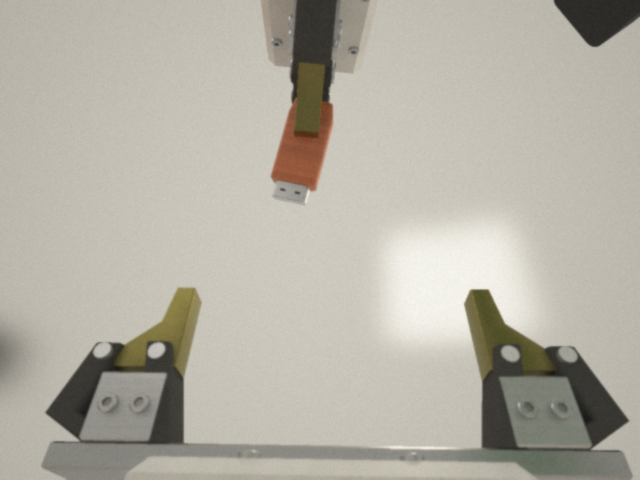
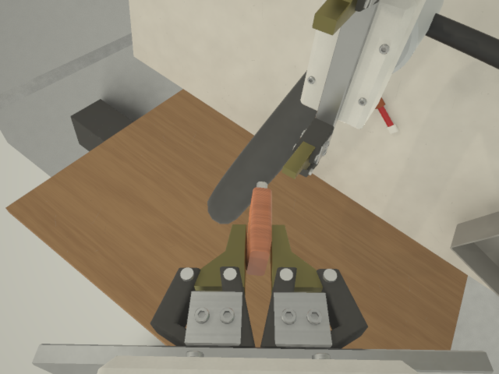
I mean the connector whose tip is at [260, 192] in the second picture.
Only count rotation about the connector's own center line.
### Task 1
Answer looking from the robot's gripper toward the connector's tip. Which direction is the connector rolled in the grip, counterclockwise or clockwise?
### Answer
Clockwise
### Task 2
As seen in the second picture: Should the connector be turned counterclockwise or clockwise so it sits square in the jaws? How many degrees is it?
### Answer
Counterclockwise, 8°
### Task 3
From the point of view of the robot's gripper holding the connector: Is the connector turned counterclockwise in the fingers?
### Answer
No
